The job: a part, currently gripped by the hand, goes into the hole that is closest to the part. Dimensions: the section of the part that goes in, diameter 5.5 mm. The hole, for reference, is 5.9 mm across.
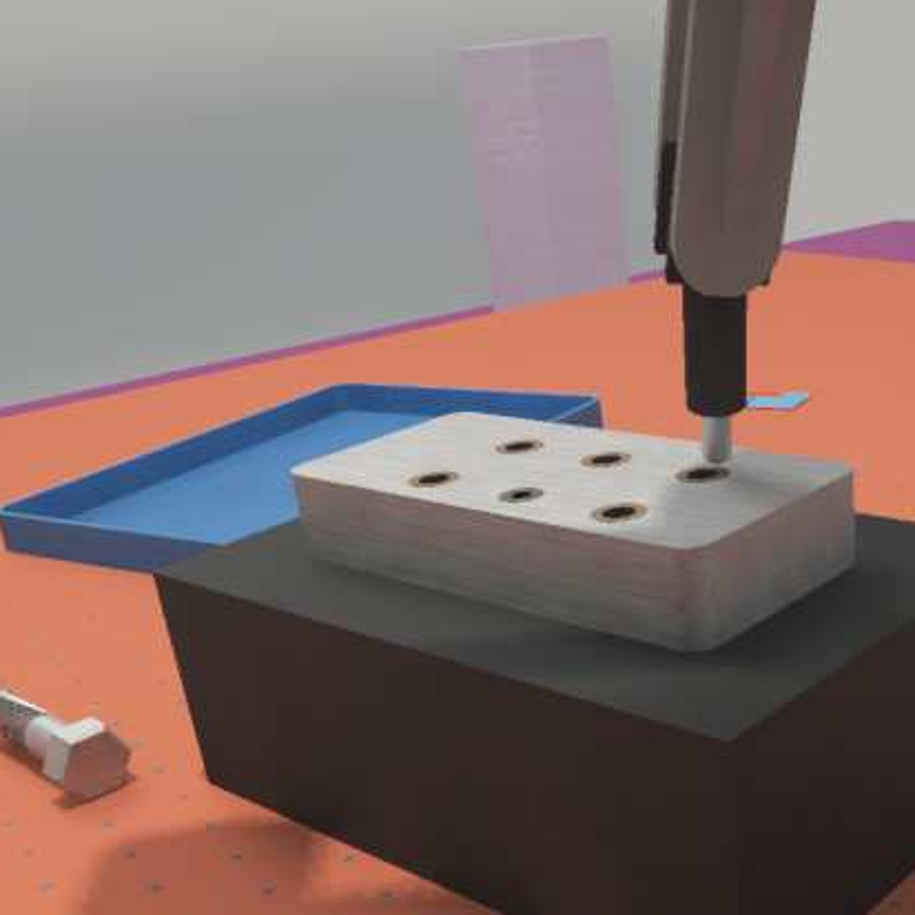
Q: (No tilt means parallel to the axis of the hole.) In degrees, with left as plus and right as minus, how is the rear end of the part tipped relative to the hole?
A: -2°

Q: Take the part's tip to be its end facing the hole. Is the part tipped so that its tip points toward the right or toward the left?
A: Its tip points toward the left.

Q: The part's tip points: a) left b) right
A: a

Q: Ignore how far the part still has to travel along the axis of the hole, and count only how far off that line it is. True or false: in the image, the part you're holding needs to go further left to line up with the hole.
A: True

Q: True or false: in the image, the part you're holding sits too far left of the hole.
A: False

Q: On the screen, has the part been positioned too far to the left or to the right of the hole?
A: It has been positioned too far to the right.

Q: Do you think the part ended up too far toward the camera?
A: No

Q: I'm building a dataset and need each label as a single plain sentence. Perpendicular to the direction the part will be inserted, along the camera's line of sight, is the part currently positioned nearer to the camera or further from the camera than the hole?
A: It is positioned further from the camera.

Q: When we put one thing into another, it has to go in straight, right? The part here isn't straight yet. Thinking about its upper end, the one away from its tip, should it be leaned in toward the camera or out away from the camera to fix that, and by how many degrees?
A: Out away from the camera, 14 degrees.

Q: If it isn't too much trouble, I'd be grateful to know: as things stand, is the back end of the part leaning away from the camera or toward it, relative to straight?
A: Toward

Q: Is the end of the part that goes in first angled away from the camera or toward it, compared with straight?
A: away
